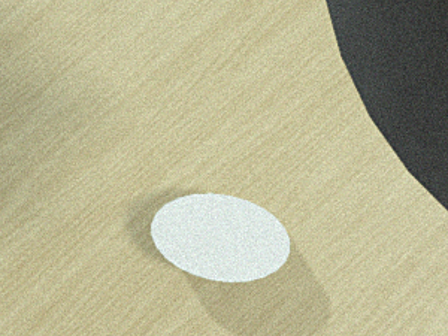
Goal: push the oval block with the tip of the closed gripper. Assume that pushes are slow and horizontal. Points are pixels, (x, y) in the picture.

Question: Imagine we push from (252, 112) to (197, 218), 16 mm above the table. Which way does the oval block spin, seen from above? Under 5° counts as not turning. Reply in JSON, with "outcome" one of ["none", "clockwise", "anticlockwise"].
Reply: {"outcome": "anticlockwise"}
